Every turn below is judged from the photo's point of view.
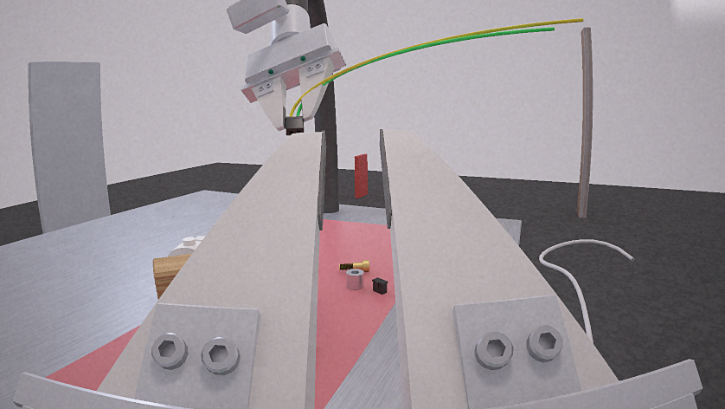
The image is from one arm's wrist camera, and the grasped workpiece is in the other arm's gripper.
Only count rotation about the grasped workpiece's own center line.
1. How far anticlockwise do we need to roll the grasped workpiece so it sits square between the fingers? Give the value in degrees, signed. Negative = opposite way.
26
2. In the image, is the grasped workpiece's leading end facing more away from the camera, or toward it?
Toward
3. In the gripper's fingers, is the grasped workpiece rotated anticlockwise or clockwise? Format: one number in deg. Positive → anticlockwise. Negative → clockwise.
-26
